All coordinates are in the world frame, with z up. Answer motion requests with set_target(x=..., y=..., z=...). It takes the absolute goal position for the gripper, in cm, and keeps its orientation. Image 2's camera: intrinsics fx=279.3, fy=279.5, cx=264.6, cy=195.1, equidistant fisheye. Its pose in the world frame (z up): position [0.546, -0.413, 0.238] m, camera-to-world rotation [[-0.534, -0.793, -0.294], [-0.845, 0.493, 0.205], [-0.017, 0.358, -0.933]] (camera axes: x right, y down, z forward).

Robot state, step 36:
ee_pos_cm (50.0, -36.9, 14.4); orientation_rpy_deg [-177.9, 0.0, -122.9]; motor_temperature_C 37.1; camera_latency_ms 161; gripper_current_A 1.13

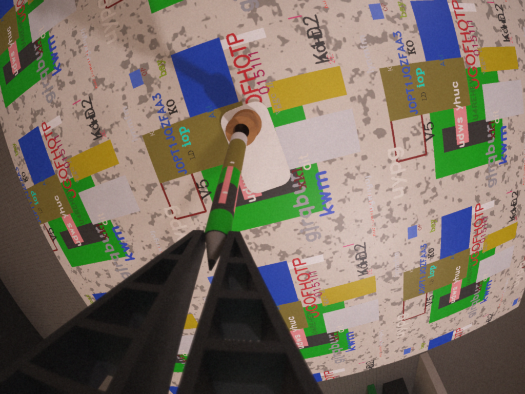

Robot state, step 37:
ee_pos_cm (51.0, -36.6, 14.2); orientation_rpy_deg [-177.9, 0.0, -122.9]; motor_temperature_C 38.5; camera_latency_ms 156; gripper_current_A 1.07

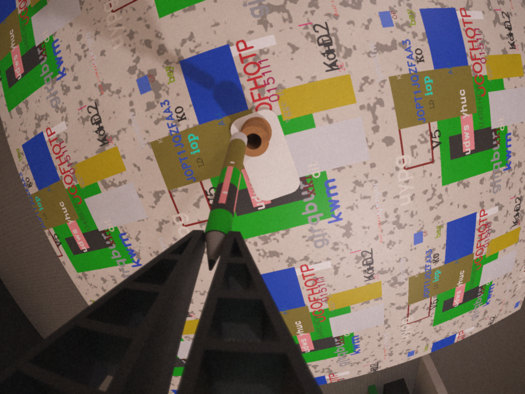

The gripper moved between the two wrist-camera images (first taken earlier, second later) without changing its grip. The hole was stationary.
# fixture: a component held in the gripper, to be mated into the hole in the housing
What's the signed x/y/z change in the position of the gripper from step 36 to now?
(1.0, 0.3, -0.2)
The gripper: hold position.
set_target(x=51.0, y=-36.6, z=14.2)
